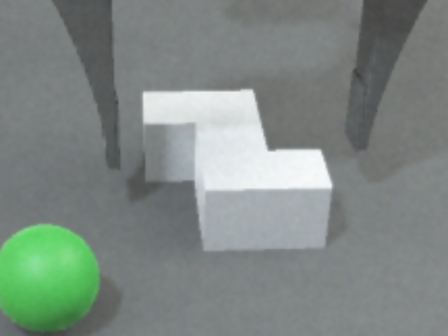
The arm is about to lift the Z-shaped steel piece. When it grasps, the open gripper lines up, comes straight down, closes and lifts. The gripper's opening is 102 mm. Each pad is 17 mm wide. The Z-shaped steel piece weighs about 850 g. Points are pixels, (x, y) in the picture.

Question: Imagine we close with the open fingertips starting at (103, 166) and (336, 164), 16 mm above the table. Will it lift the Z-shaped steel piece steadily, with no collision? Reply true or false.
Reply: true
